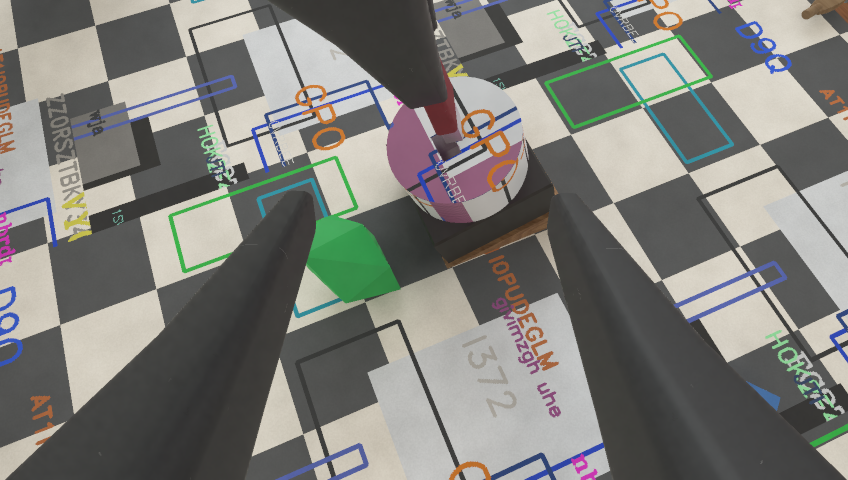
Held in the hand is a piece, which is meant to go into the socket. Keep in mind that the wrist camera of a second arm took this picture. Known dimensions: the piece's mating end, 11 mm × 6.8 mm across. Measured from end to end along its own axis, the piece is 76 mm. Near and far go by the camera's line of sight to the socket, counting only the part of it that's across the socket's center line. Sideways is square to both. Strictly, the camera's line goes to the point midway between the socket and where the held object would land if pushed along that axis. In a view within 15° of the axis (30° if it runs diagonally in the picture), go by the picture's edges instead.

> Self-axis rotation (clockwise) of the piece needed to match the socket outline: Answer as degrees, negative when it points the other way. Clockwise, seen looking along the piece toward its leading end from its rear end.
-19

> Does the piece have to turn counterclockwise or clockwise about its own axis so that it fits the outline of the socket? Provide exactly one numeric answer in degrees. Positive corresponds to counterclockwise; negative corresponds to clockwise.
19

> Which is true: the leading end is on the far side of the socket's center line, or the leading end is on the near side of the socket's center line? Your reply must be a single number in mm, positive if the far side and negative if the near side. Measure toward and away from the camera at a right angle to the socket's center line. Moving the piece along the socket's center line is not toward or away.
0.4

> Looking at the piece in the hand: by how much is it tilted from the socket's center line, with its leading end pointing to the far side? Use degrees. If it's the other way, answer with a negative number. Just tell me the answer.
1

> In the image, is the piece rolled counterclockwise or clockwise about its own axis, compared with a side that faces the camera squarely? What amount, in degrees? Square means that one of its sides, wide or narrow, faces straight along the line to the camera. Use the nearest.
15° clockwise
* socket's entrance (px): (445, 144)
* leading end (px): (453, 130)
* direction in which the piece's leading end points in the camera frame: [0.25, 0.27, 0.93]
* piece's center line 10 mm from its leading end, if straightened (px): (447, 117)
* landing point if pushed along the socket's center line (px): (457, 137)
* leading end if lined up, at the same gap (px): (441, 137)
